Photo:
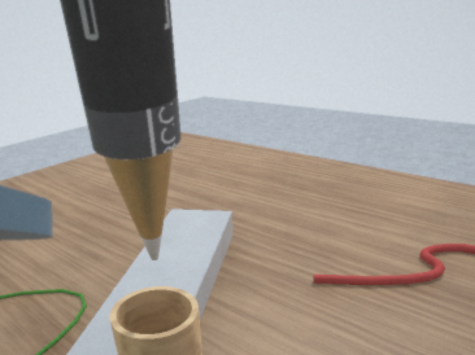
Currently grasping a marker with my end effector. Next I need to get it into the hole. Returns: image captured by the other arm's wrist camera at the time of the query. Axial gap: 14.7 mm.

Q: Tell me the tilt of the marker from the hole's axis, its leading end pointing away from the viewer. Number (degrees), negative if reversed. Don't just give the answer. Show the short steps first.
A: Leading end at (154, 258)
30 mm back along its center line: (136, 134)
If it were straight, that would be at (136, 128)
The difference has a component of 4.8 px toward the viewer
At about 1.17 px/mm, that's 4.8 / 1.17 = 4.1 mm
Its rear end leans asin(4.1 / 30) = 8° that way, so its leading end points away from the viewer
=> +8
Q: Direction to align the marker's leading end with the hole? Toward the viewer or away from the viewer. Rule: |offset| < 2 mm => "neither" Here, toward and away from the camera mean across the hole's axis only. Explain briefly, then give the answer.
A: Leading end at (154, 258), hole at (154, 310)
Gap along the axis ≈ 14.7 mm
Pushed straight in, it lands at (161, 308)
Its miss has a component of 1.1 px away from the viewer
Scale that way ≈ 2.23 px/mm
Offset = 1.1 / 2.23 = 0.5 mm
=> neither
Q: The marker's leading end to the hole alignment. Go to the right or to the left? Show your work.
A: Leading end at (154, 258), hole at (154, 310)
Gap along the axis ≈ 14.7 mm
Pushed straight in, it lands at (161, 308)
Its miss has a component of 7.7 px to the right
Scale that way ≈ 3.91 px/mm
Offset = 7.7 / 3.91 = 2.0 mm
=> Left
